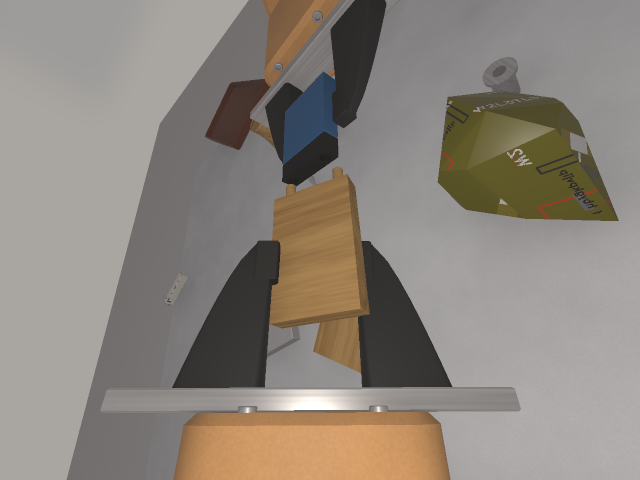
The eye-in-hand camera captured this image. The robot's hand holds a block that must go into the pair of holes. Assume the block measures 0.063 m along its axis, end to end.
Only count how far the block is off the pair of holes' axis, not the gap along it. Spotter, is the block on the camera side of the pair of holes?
No

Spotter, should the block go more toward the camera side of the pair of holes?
Yes
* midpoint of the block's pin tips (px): (313, 178)

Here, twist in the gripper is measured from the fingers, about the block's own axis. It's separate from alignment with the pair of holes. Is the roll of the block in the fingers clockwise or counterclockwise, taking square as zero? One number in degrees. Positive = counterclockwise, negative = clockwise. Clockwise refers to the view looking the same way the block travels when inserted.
+28

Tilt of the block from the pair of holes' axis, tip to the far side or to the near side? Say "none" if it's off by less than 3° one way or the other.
far side

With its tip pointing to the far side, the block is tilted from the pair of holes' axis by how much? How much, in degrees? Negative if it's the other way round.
+9

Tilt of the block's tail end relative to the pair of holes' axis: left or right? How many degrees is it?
1° right
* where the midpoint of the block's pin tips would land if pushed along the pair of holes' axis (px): (313, 172)
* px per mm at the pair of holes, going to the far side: 1.3
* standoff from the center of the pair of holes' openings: 2.9 mm

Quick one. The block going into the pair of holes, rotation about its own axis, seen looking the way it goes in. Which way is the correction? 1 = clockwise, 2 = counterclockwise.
2

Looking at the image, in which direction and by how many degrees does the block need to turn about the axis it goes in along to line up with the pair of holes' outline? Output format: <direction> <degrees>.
counterclockwise 24
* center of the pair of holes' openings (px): (308, 170)

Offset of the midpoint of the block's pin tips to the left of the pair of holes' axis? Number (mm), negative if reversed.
-2.3
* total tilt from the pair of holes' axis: 9°
